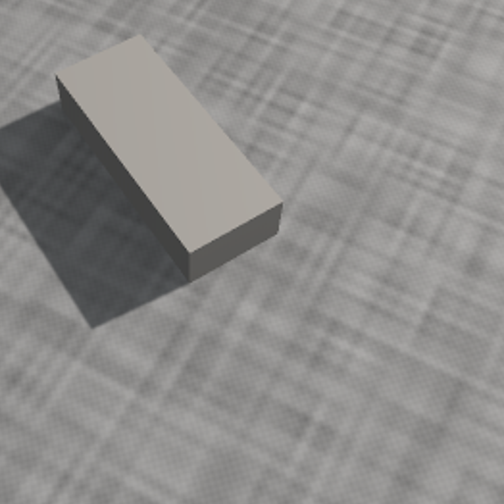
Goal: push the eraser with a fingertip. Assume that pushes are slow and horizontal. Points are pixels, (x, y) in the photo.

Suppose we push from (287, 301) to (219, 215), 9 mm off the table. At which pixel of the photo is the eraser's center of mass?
(163, 151)

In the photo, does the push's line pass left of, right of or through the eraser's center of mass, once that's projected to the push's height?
Through it

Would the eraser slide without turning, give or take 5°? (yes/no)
yes
